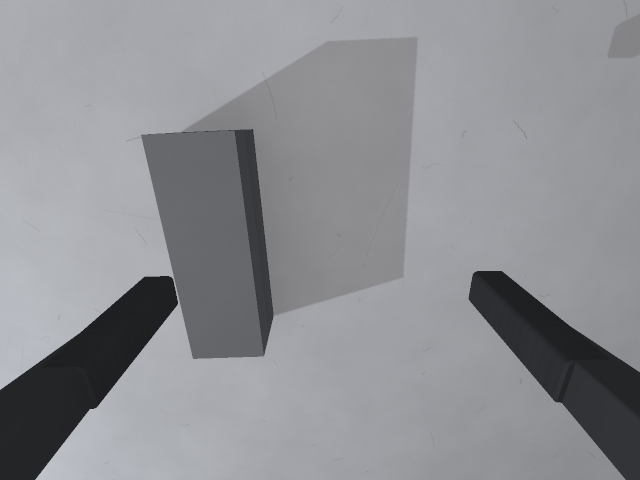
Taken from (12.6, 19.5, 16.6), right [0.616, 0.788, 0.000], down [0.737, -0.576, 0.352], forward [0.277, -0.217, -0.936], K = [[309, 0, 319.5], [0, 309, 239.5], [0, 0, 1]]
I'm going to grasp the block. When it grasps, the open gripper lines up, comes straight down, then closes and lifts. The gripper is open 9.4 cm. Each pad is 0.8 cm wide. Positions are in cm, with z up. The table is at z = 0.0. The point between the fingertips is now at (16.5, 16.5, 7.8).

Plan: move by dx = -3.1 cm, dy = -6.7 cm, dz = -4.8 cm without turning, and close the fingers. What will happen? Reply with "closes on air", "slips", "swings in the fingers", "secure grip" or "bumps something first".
secure grip
